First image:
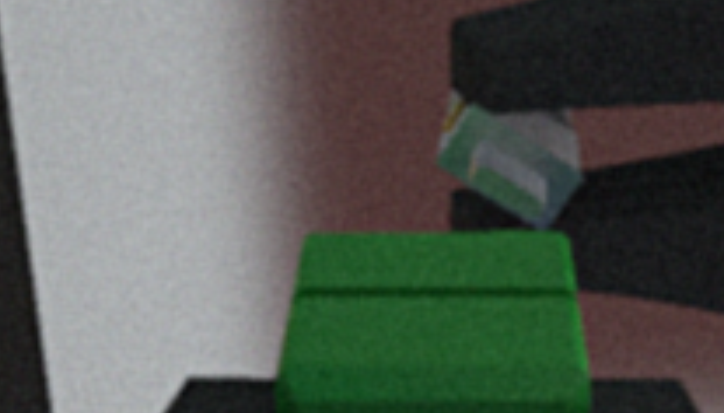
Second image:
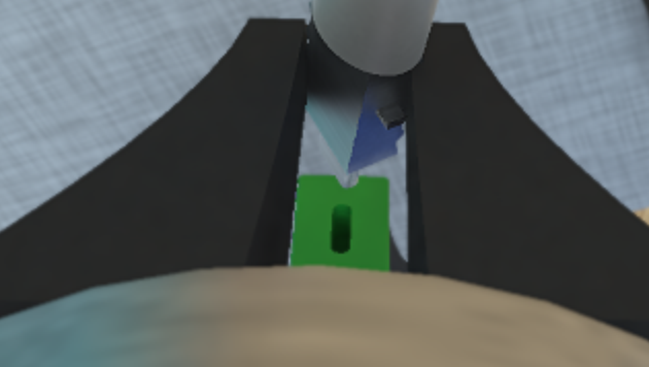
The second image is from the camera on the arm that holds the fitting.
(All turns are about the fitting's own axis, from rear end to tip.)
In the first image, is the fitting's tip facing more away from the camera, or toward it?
toward
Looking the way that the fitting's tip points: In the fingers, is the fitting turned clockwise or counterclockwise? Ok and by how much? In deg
counterclockwise, 31°
